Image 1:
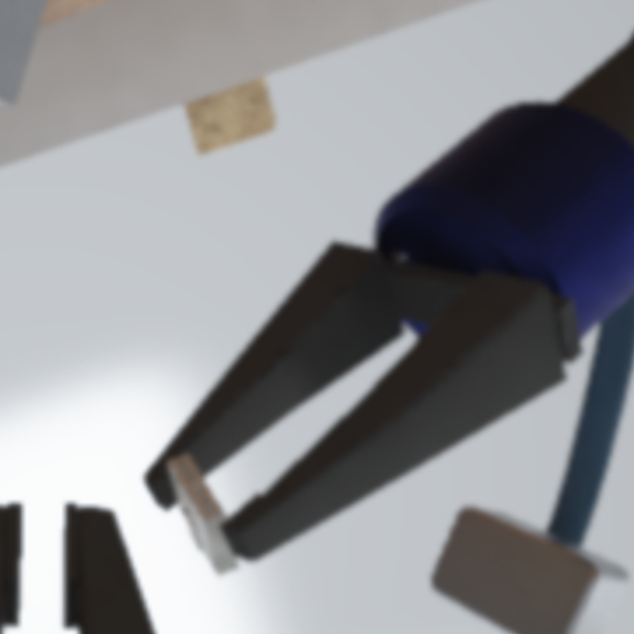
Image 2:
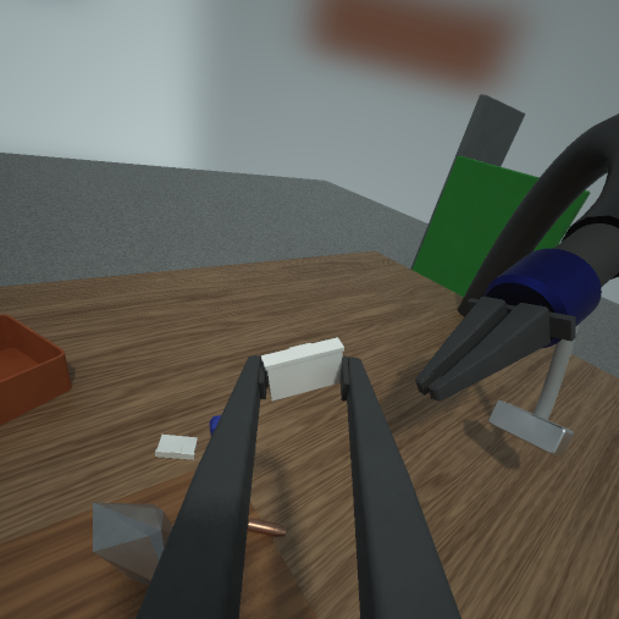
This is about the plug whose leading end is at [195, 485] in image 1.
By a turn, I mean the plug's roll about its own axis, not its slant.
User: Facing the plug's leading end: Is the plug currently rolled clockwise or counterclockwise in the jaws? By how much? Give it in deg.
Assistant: 19 deg clockwise
